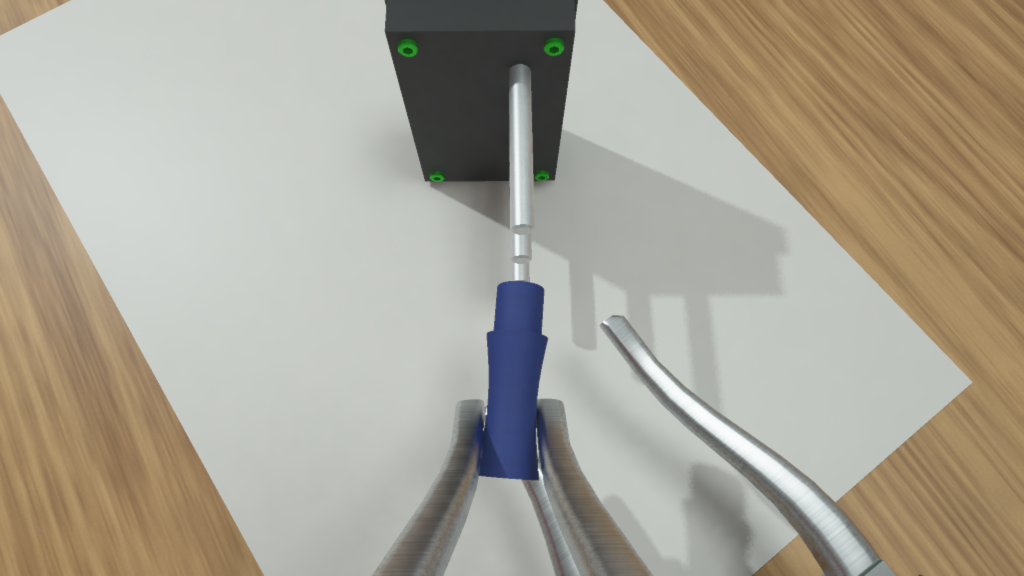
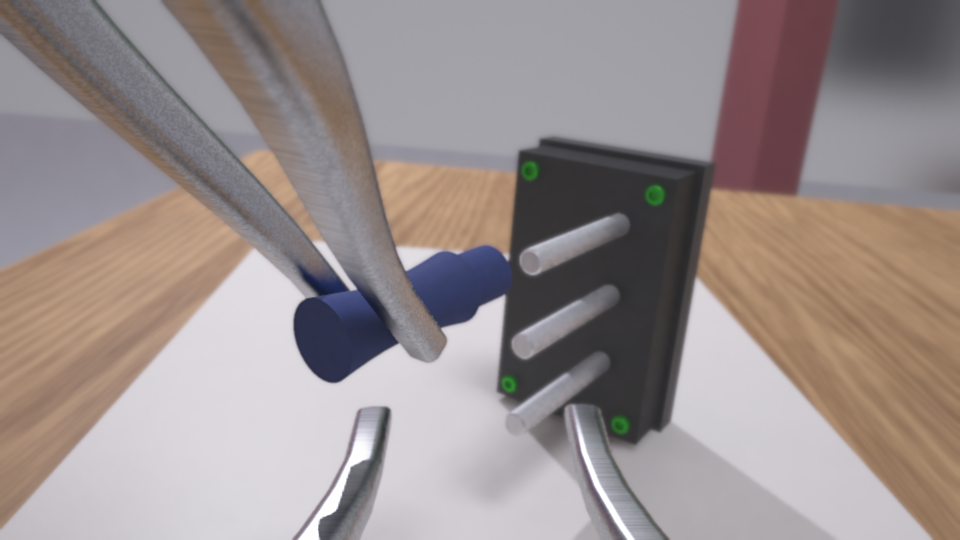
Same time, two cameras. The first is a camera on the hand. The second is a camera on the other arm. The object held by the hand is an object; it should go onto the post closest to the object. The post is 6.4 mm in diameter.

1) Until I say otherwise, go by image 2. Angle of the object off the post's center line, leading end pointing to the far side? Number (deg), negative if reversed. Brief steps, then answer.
If it were straight, the object would be seen about 36° from end-on
It's seen about 42° from end-on
Its tail end leans 42 - 36 = 6° to the far side, so its leading end points to the near side
So: -6
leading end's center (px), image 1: [520, 287]
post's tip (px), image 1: [522, 231]
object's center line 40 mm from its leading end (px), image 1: [508, 448]
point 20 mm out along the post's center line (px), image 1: [523, 303]
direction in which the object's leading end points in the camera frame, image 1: [0.08, -0.96, 0.27]
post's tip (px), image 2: [530, 262]
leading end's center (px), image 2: [490, 271]
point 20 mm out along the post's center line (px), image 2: [482, 282]
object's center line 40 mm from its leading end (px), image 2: [351, 328]
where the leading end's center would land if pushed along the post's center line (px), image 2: [528, 256]
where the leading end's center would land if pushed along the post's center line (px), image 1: [520, 229]
